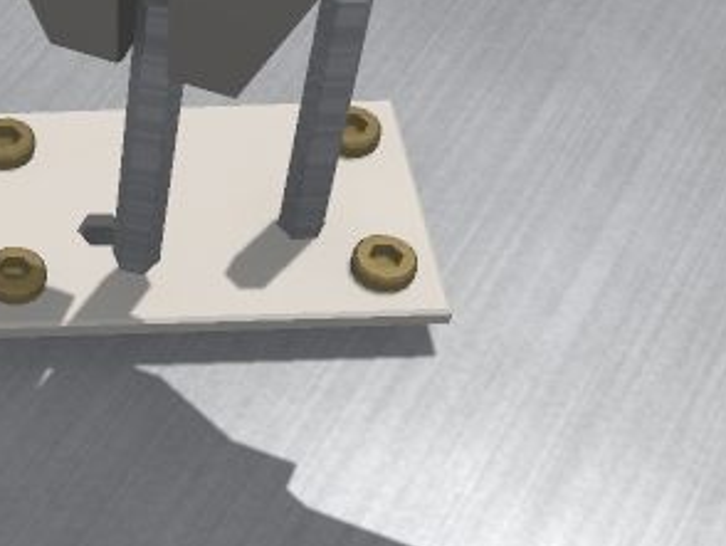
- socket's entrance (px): [101, 229]
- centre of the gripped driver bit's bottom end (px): [135, 257]
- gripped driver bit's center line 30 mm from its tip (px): [160, 42]
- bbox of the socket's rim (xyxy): [78, 213, 124, 245]
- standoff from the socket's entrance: 2.8 mm
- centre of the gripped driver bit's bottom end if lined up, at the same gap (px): [102, 210]
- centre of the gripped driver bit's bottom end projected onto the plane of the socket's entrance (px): [133, 276]

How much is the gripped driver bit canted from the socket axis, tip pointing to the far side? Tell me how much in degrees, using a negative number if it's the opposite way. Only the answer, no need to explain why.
5

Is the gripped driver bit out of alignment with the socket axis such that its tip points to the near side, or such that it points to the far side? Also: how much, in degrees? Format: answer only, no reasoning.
far side, 5°

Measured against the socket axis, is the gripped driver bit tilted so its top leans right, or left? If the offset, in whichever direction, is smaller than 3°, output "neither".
neither

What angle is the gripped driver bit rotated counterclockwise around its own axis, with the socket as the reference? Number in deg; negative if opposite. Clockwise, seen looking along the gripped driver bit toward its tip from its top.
-16

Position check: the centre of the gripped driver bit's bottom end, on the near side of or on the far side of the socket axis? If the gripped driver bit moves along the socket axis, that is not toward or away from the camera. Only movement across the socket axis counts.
near side

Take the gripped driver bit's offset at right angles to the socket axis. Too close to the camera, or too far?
Too close.
